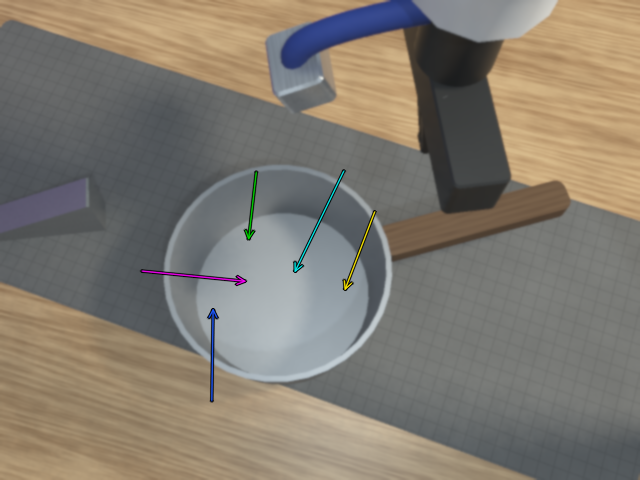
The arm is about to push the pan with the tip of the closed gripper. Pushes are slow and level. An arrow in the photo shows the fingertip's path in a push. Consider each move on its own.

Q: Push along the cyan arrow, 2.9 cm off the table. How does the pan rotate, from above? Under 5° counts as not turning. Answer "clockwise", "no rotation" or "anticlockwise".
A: no rotation

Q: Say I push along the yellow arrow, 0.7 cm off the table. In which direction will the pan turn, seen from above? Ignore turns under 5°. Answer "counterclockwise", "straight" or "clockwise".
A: clockwise

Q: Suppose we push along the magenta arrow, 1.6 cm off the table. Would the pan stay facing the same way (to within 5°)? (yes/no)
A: yes
